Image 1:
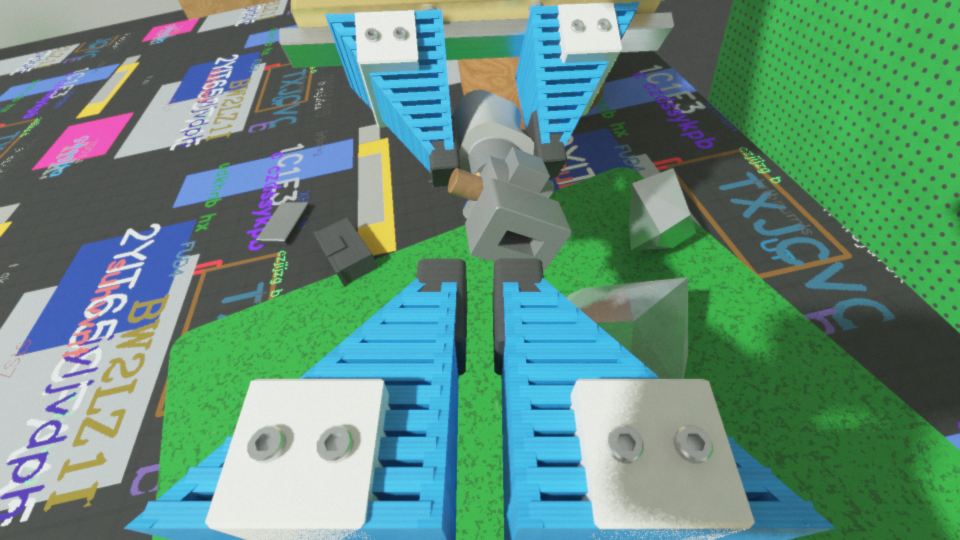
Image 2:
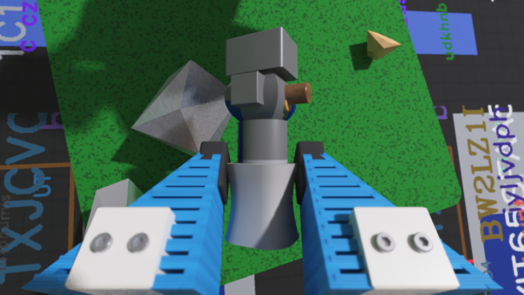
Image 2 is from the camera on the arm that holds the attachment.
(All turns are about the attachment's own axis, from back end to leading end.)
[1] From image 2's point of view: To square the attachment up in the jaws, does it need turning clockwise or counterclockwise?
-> Clockwise

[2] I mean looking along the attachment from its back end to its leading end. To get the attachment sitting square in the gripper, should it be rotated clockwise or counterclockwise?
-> Clockwise

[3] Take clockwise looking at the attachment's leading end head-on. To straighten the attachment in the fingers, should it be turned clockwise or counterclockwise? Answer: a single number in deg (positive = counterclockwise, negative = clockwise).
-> +26
